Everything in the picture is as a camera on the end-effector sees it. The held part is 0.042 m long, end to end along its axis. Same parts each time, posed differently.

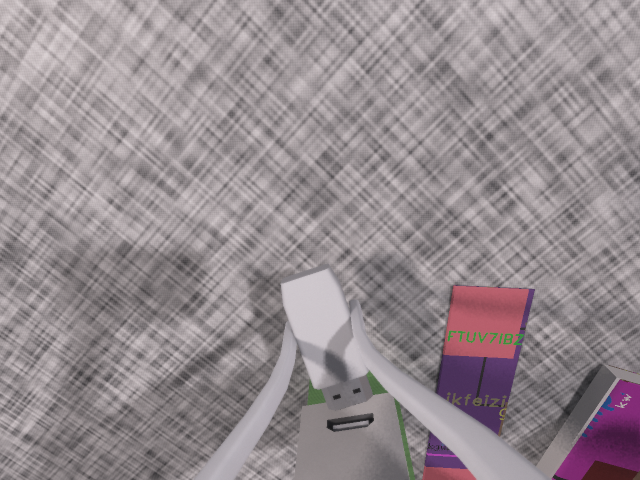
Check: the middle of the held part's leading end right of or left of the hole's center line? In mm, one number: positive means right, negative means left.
2
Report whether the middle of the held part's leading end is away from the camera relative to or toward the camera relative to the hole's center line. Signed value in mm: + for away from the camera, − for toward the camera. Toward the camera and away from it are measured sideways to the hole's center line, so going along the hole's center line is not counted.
0
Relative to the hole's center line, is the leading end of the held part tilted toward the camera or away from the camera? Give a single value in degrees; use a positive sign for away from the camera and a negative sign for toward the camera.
-10.3
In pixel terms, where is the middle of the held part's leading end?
(350, 402)
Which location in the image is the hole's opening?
(350, 422)
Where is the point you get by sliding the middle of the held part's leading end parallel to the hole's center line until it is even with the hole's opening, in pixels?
(355, 422)
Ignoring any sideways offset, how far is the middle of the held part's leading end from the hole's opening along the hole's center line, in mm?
8 mm

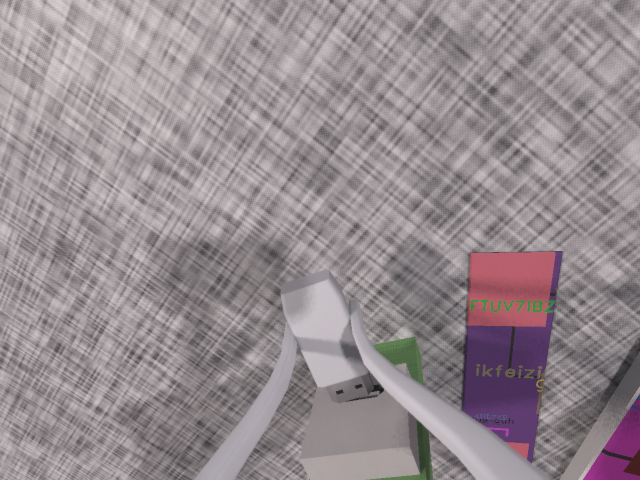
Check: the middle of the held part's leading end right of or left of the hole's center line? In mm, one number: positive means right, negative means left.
-3
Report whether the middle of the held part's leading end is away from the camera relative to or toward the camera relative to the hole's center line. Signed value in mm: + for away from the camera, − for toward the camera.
1
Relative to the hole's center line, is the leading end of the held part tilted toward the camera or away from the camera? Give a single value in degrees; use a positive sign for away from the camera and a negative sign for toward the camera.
1.1
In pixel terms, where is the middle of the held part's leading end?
(353, 394)
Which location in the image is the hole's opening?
(361, 393)
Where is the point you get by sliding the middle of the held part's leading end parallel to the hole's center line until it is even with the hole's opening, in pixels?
(353, 394)
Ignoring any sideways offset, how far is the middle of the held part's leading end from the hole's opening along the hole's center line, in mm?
0 mm

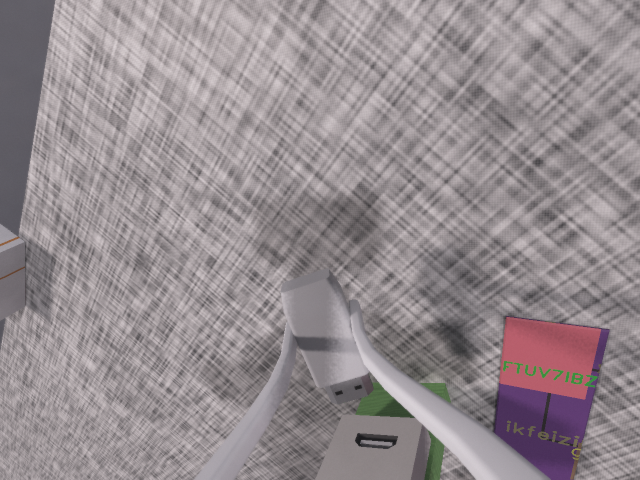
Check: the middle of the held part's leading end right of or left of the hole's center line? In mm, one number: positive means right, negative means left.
-1
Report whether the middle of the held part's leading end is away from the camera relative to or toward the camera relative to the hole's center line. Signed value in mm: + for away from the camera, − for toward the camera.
-2
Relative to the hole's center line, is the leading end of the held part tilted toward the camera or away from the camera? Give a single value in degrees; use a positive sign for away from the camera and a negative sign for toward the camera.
0.0
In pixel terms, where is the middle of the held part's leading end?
(352, 395)
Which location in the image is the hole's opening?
(375, 441)
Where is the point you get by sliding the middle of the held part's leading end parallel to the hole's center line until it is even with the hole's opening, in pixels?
(373, 446)
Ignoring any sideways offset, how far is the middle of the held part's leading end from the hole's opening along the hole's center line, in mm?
22 mm

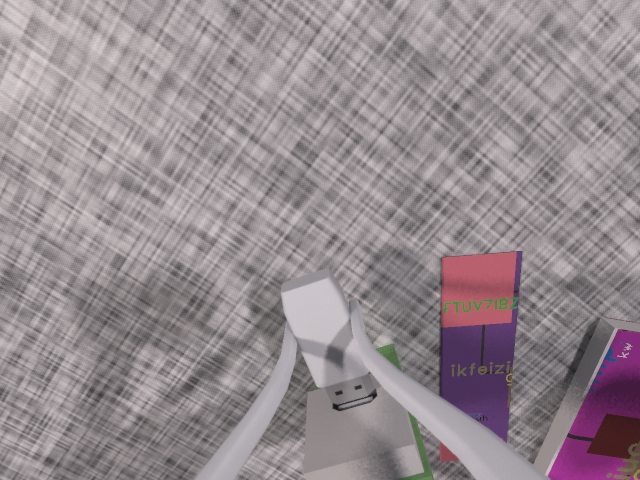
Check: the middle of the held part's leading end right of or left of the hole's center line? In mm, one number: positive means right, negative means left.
0
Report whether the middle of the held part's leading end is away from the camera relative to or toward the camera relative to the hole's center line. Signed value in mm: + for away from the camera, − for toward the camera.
0
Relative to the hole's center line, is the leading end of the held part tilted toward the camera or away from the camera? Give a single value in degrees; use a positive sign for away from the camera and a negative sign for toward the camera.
0.0
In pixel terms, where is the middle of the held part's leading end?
(352, 395)
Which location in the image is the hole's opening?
(354, 400)
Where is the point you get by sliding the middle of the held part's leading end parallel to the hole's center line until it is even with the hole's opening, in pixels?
(354, 400)
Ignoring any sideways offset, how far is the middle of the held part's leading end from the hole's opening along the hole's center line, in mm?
2 mm

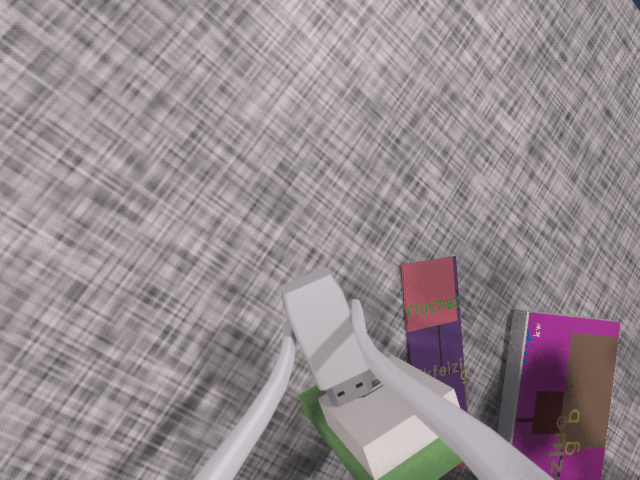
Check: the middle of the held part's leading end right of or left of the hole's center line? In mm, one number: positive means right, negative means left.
-7
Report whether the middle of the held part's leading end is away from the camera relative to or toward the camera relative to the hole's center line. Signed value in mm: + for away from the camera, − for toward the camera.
-2
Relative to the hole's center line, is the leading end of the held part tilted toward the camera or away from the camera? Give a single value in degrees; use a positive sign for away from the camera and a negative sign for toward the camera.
8.6
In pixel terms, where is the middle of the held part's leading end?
(352, 395)
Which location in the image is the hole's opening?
(373, 386)
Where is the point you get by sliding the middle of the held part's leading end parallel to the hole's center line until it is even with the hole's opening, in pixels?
(353, 397)
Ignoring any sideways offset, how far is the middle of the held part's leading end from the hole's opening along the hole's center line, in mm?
1 mm

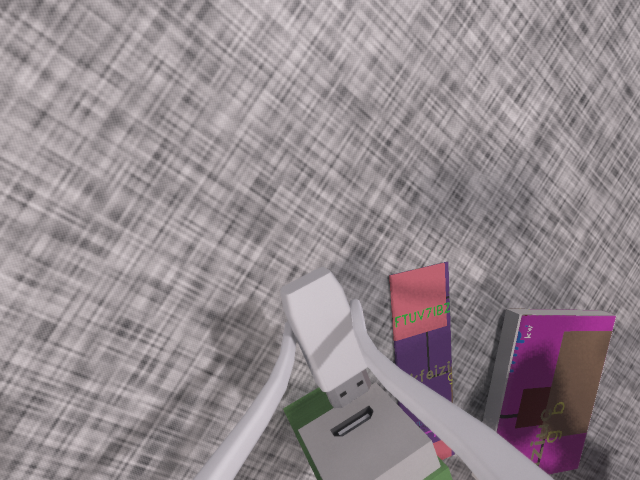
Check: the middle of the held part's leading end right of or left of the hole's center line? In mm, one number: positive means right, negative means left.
3
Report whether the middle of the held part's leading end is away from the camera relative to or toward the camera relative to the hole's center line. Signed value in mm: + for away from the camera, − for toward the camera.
1
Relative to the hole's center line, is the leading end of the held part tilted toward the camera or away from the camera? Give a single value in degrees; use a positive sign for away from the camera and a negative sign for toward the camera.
0.0
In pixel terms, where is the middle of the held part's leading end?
(352, 395)
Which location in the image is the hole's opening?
(353, 422)
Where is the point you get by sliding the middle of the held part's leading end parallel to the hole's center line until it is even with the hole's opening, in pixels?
(361, 416)
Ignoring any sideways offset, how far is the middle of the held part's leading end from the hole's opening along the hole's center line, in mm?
8 mm

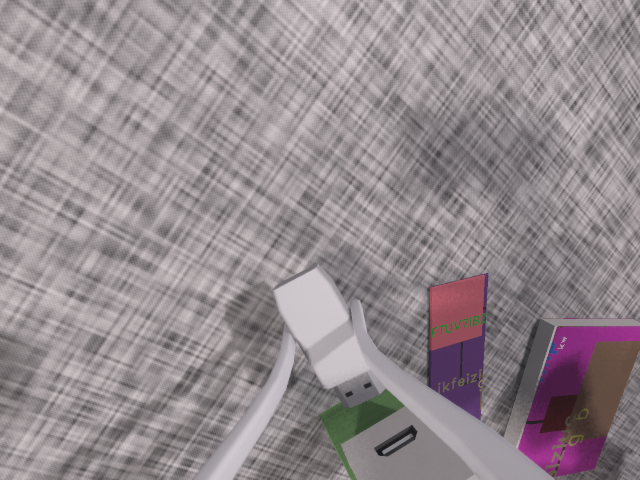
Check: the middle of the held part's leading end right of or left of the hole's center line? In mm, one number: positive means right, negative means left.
-5
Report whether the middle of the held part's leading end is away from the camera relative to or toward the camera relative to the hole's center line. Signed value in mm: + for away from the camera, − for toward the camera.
-1
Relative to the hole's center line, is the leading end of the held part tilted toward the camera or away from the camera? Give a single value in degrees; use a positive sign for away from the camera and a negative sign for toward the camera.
-16.1
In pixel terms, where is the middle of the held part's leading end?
(365, 397)
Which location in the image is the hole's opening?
(397, 442)
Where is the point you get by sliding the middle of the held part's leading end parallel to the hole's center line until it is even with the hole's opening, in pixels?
(384, 448)
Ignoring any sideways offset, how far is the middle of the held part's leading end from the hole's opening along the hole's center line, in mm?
22 mm

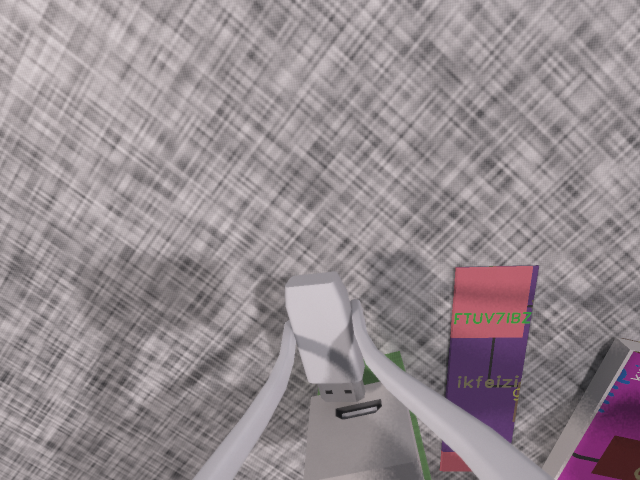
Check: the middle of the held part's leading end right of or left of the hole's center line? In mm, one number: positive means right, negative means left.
-3
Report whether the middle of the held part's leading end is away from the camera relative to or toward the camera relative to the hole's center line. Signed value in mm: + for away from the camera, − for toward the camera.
4
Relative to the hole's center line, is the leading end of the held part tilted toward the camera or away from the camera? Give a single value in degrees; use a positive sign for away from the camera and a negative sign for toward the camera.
1.3
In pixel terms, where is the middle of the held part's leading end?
(342, 397)
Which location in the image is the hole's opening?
(358, 409)
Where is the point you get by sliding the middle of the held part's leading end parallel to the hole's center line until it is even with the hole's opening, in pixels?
(345, 405)
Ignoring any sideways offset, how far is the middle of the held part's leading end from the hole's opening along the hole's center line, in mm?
3 mm
